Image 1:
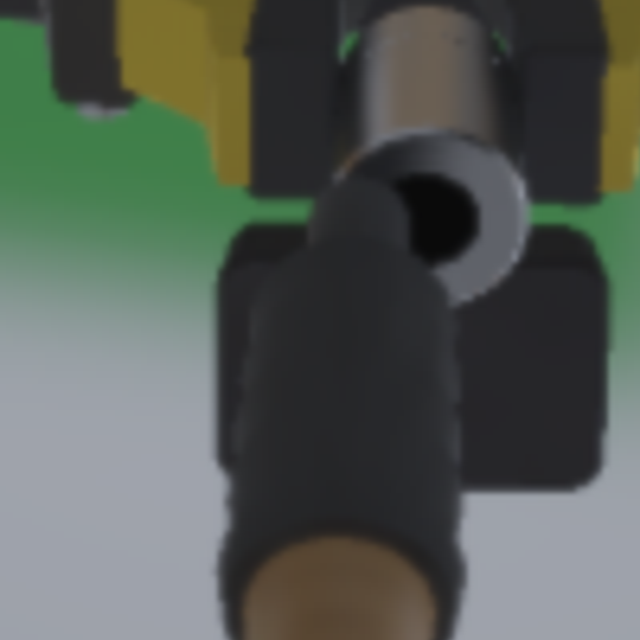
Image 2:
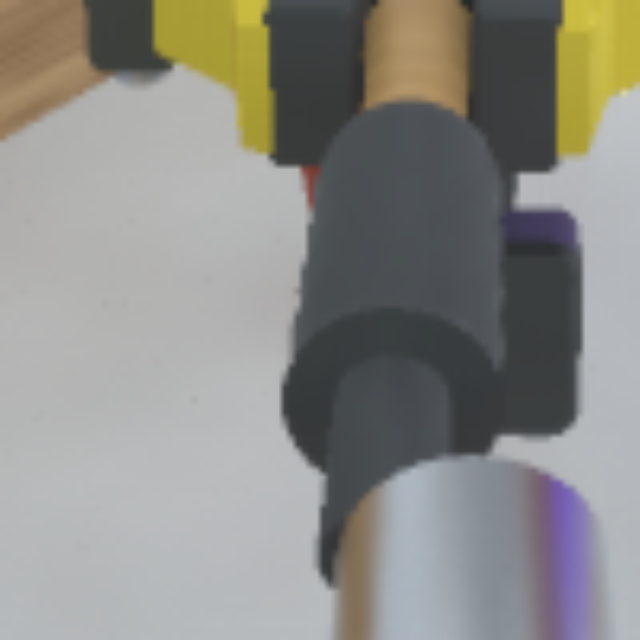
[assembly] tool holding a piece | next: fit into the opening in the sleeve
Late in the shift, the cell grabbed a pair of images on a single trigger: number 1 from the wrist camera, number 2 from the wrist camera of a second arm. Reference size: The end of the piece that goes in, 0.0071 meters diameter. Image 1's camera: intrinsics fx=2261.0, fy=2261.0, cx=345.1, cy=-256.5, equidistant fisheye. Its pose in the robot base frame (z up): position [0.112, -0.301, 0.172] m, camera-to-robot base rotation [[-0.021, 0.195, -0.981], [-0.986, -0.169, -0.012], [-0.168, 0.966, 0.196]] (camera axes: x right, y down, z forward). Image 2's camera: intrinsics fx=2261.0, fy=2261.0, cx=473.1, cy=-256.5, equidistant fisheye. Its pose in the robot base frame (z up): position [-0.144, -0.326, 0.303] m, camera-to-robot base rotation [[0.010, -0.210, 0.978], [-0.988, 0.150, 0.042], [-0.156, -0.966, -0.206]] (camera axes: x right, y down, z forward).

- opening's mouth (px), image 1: (426, 220)
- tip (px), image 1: (357, 219)
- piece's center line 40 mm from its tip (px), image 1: (343, 524)
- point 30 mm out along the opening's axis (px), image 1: (427, 442)
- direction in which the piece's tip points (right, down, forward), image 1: [0.02, -0.24, 0.97]
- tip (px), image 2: (381, 561)
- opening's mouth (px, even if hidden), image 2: (473, 562)
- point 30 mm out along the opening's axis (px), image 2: (473, 293)
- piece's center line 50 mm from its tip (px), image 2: (410, 170)
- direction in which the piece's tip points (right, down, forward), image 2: [-0.01, 0.25, -0.97]
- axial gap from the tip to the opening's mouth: 0.0002 m
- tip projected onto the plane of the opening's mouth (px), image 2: (381, 563)
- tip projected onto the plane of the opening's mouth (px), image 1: (357, 217)
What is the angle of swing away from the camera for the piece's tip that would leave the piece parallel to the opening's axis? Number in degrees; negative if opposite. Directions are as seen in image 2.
1
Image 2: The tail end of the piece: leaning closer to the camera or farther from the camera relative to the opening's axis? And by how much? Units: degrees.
farther, 1 degree
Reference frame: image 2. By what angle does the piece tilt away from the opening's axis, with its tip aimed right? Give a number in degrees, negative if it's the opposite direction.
0
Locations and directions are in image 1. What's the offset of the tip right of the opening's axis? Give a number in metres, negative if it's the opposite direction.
-0.0050
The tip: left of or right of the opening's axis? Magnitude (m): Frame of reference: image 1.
left, 0.0050 m
